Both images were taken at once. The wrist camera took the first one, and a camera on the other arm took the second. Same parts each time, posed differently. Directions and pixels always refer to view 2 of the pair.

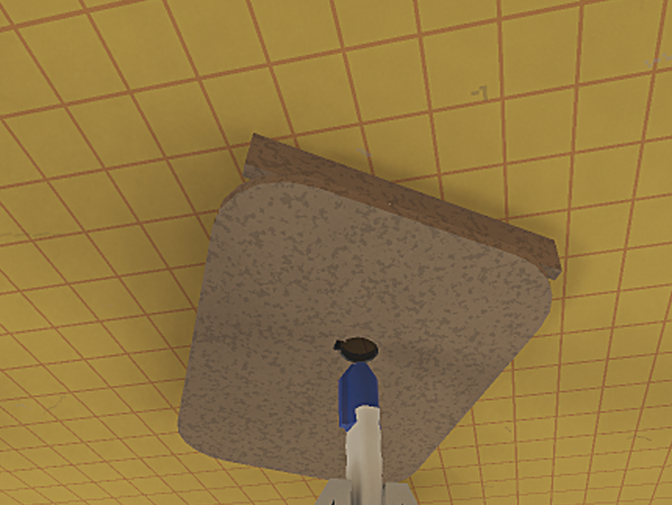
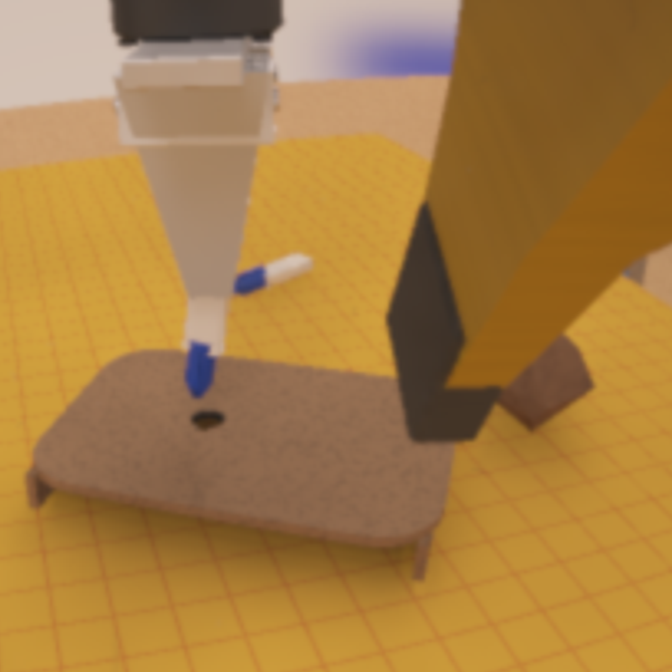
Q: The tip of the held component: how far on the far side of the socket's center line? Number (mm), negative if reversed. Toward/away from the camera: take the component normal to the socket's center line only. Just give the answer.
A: 0.8
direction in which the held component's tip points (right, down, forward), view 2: [-0.08, 0.90, 0.43]

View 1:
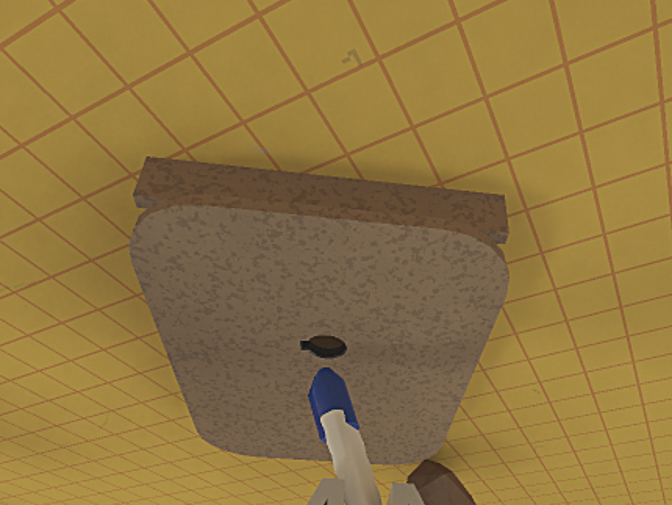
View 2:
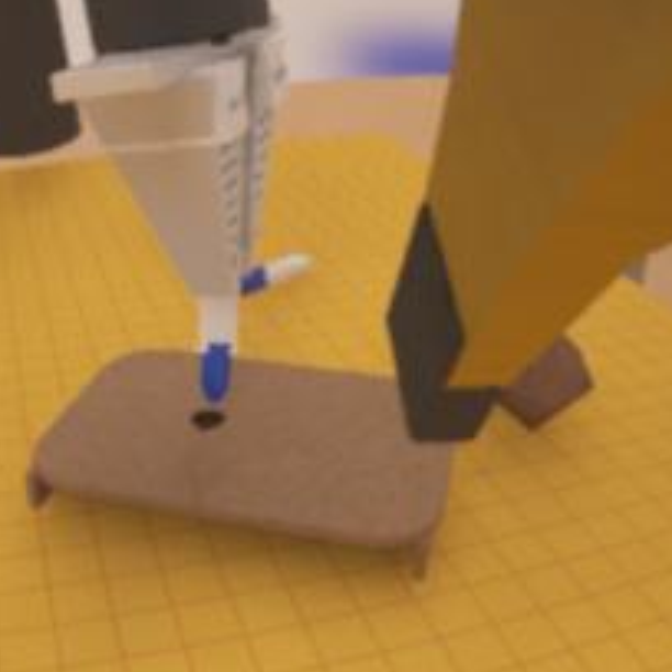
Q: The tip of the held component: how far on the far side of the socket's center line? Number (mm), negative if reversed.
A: -0.6
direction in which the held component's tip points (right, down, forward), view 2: [-0.04, 0.98, 0.20]

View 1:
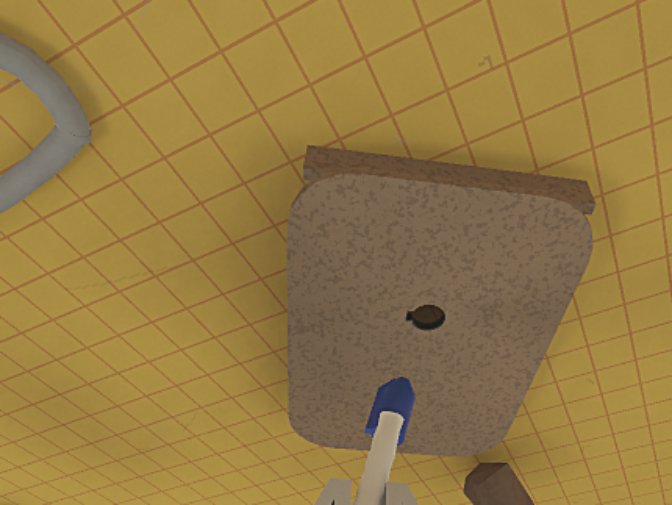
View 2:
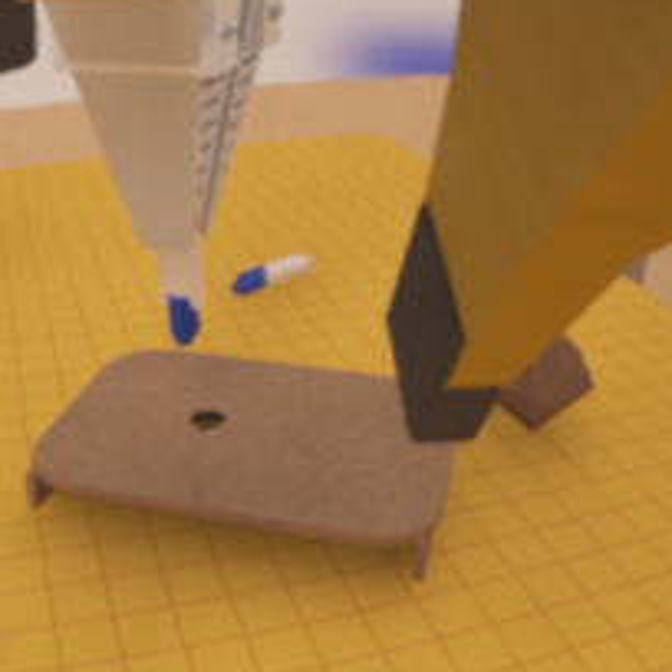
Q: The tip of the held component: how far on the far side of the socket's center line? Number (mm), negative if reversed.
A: -6.6
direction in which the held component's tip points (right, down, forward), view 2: [0.10, 0.73, 0.67]

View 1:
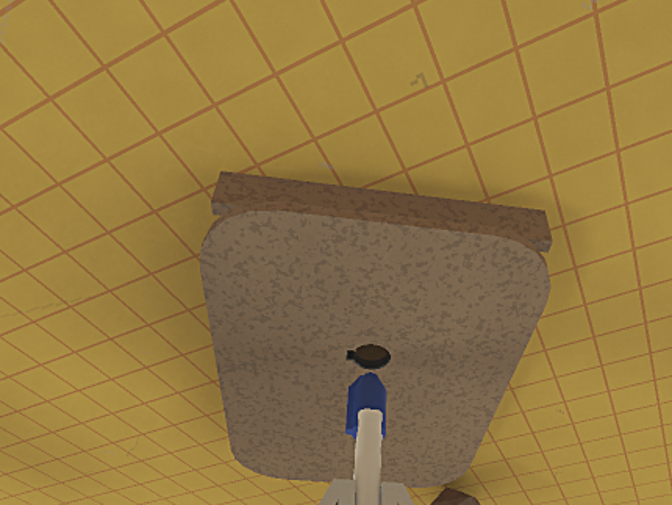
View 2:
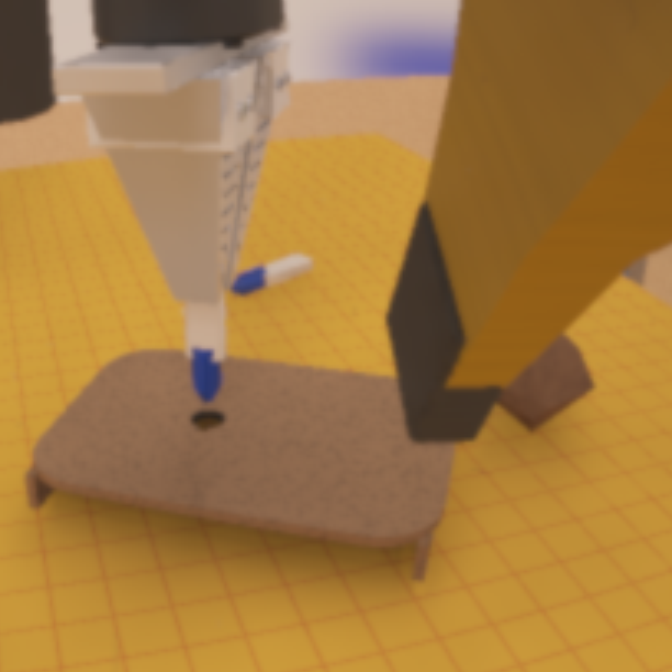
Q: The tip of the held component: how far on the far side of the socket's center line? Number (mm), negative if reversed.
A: 0.0
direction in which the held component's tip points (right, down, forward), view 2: [0.07, 0.87, 0.48]

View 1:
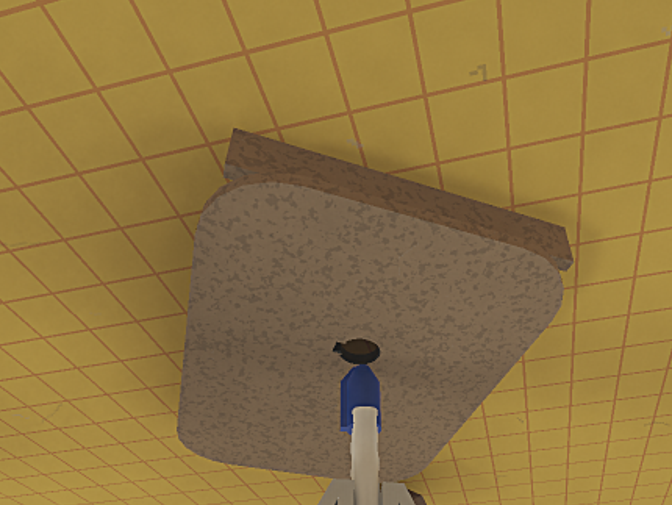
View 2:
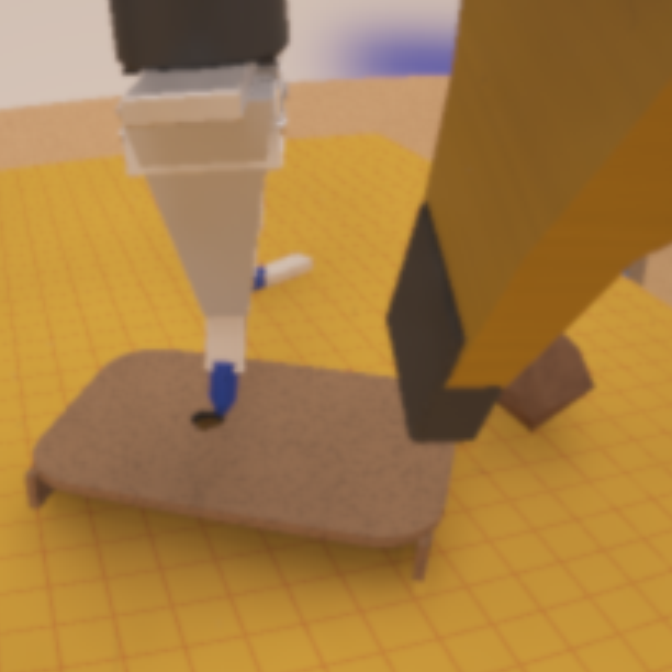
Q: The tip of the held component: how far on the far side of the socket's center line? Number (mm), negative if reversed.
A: 0.6
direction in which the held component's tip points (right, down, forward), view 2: [0.00, 0.89, 0.46]

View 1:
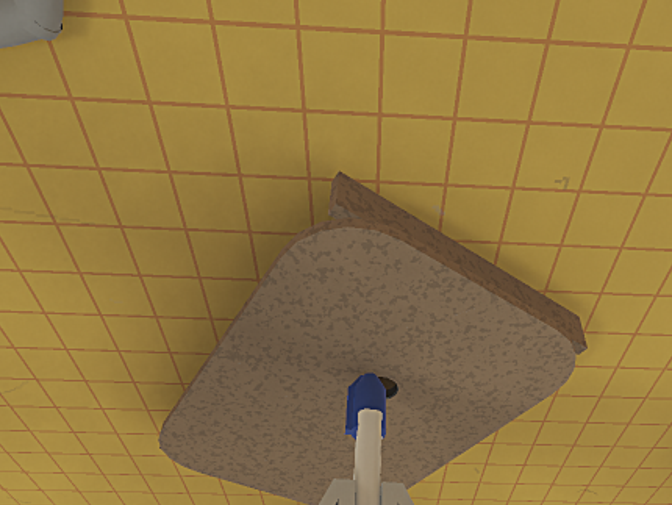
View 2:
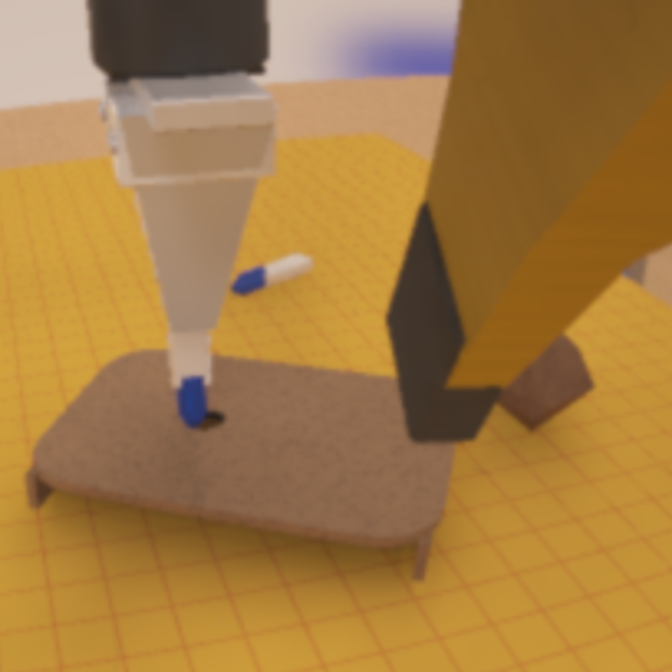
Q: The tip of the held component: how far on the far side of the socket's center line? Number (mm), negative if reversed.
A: -3.3
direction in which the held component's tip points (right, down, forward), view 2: [0.07, 0.87, 0.48]
